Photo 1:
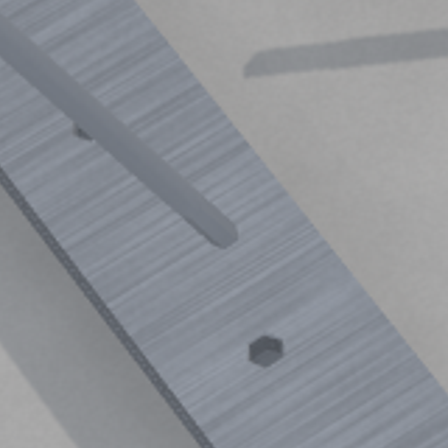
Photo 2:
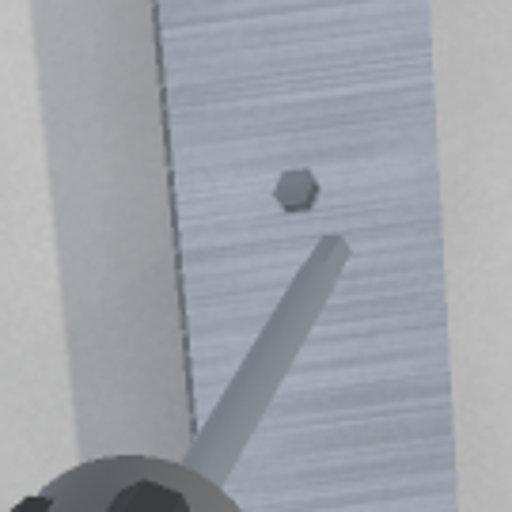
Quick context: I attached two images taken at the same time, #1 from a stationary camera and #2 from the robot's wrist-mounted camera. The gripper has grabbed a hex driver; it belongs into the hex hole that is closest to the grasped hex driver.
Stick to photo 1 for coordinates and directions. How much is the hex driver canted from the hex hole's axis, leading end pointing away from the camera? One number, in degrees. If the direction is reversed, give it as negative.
5
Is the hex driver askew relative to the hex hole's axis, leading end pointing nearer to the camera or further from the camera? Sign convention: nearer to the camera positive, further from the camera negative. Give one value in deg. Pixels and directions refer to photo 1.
-5
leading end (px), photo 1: [225, 236]
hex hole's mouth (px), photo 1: [264, 350]
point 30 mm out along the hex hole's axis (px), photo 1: [222, 208]
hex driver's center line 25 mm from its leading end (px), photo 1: [128, 149]
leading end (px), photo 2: [332, 251]
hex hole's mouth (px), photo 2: [296, 191]
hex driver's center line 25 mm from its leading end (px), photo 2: [288, 326]
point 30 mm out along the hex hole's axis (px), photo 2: [349, 264]
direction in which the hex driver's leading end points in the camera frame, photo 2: [0.23, -0.44, 0.87]
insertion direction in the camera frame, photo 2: [-0.05, -0.43, 0.90]
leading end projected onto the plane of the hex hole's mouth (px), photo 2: [290, 192]
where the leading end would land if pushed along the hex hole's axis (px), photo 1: [260, 352]
